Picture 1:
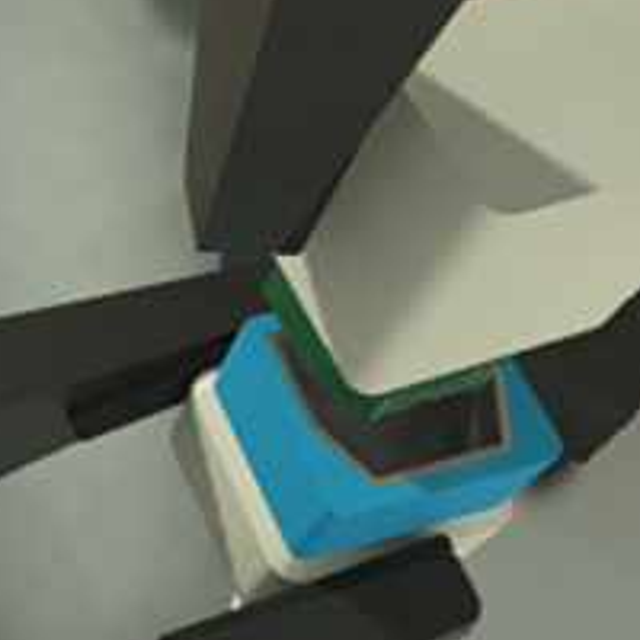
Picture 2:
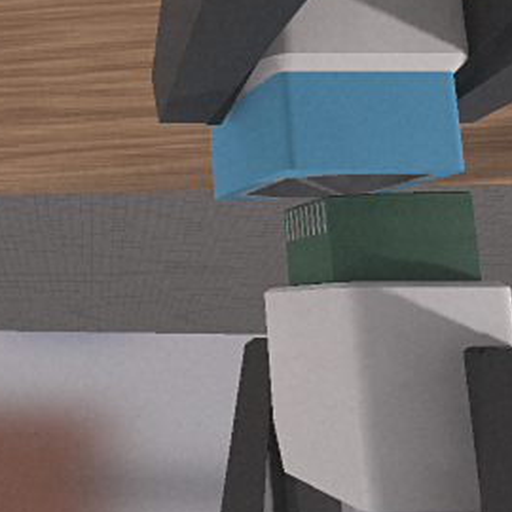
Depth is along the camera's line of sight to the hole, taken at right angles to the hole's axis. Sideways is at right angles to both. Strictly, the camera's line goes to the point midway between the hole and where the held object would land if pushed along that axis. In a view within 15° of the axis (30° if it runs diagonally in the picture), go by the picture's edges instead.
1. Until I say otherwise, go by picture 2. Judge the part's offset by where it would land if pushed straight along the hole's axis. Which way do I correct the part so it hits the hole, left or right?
left
